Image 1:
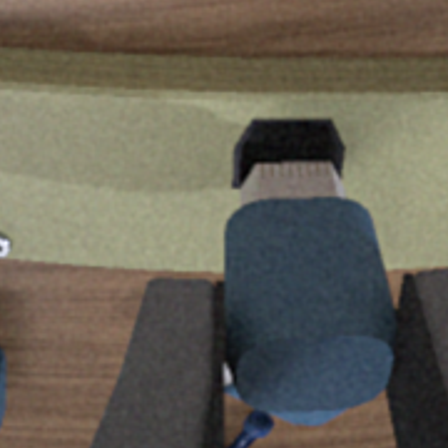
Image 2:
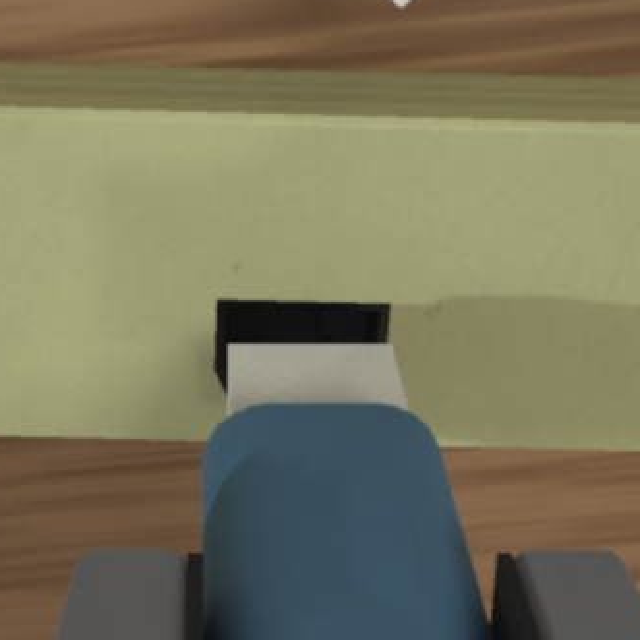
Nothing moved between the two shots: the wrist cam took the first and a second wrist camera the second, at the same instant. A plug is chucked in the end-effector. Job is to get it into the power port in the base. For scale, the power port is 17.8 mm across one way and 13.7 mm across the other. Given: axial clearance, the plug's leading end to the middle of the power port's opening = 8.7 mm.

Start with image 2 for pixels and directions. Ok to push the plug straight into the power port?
No. Shift the plug 2.0 mm away from the viewer. Then slide it straight in.
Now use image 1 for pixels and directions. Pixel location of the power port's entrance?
(289, 155)
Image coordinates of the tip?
(292, 193)
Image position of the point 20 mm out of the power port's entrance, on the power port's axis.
(298, 227)
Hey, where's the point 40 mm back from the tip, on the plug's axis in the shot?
(314, 375)
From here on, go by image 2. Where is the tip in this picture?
(308, 395)
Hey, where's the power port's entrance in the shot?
(299, 360)
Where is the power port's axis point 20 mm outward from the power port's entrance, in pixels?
(316, 488)
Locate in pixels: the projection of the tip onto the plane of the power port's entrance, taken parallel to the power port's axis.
(301, 345)
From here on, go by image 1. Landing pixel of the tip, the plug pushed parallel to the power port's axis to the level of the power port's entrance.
(288, 164)
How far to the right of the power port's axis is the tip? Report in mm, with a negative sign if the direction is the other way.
-0.4
